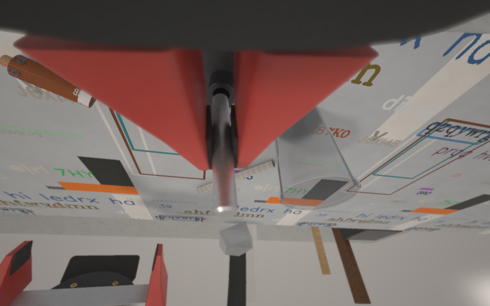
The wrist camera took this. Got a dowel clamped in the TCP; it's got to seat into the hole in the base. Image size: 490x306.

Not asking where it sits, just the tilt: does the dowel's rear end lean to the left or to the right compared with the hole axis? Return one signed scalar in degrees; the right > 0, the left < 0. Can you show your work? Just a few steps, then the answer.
Leading end at (220, 99)
50 mm back along its center line: (224, 196)
If it were straight, that would be at (209, 197)
The difference has a component of 14.6 px to the right
At about 3.31 px/mm, that's 14.6 / 3.31 = 4.4 mm
Its rear end leans asin(4.4 / 50) = 5° that way, so its leading end points to the left
Answer: 5
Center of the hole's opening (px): (221, 95)
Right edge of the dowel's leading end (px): (226, 100)
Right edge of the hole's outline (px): (229, 96)
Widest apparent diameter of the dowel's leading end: 12 px
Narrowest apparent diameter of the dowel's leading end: 10 px
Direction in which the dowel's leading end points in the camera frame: [-0.11, -0.78, 0.62]
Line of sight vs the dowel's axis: 35°
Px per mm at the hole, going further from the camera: 1.8
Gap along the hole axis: 3.5 mm
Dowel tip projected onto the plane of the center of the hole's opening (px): (220, 95)
